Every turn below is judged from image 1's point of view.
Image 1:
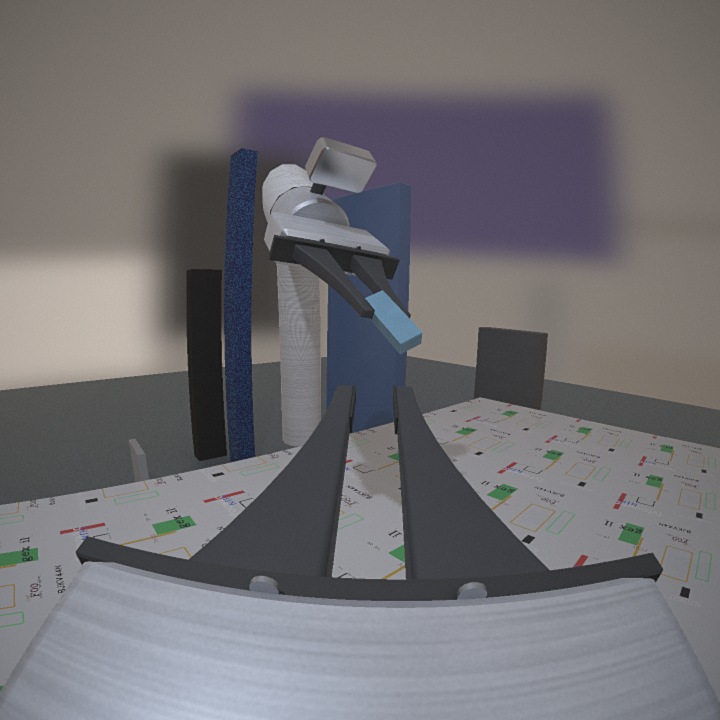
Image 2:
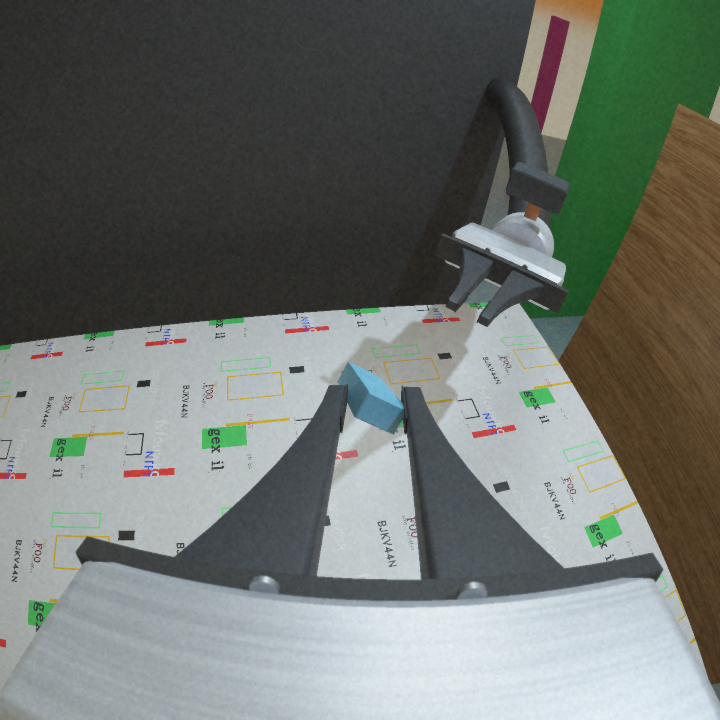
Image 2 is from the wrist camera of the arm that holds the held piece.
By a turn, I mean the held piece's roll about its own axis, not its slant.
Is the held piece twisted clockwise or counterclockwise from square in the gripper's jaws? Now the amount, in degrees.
28° counterclockwise
